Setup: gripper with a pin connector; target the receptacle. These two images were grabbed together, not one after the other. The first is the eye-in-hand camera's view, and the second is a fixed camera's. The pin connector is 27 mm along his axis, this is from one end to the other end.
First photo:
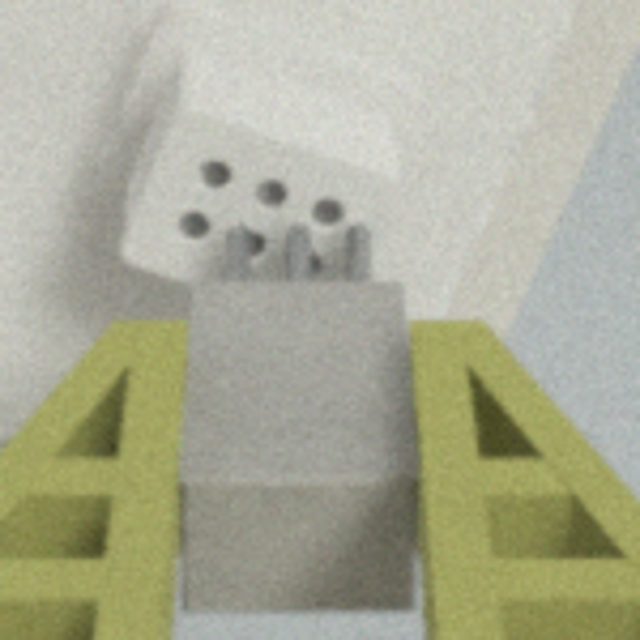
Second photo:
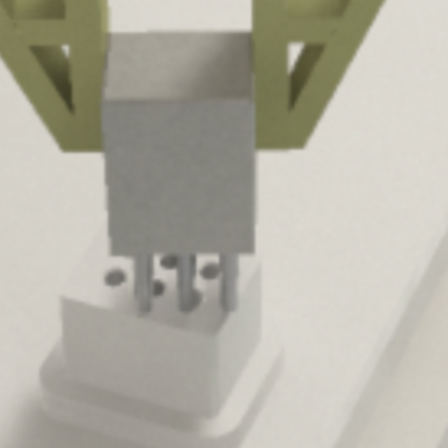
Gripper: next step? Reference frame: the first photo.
Swing the pin connector's rear end 4 deg nearer to the camera, pivoting on its tip. Twist it 21 deg clockwise, as seen from its rear end. Move the pin connector 2.2 mm to the left and 2.4 mm nearer to the camera. Then slide it straight in.

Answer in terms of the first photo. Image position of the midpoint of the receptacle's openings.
(260, 221)

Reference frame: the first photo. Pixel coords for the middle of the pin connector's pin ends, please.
(298, 259)

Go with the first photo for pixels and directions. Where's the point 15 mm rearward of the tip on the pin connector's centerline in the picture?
(298, 409)

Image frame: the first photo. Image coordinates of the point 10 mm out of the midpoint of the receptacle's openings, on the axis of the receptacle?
(261, 302)

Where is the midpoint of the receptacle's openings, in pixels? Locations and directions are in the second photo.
(162, 274)

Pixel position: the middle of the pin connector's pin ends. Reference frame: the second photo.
(187, 290)

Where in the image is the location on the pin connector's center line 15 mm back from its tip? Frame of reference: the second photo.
(182, 166)

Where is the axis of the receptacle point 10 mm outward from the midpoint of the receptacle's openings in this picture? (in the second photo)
(160, 185)

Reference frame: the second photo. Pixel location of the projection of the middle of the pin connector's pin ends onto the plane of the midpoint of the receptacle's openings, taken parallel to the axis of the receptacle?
(187, 293)

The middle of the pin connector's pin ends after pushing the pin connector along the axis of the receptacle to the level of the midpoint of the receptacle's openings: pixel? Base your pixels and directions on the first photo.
(298, 256)

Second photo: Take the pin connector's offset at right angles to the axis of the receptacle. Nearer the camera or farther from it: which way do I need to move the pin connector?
Farther from it.

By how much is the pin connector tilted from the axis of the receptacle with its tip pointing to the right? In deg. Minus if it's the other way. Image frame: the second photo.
1
